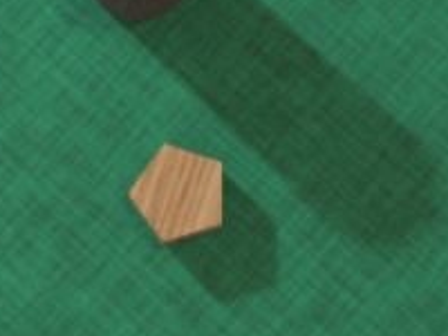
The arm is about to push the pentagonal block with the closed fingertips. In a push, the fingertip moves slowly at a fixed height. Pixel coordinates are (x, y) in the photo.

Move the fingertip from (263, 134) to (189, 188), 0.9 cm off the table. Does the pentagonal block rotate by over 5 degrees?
No.
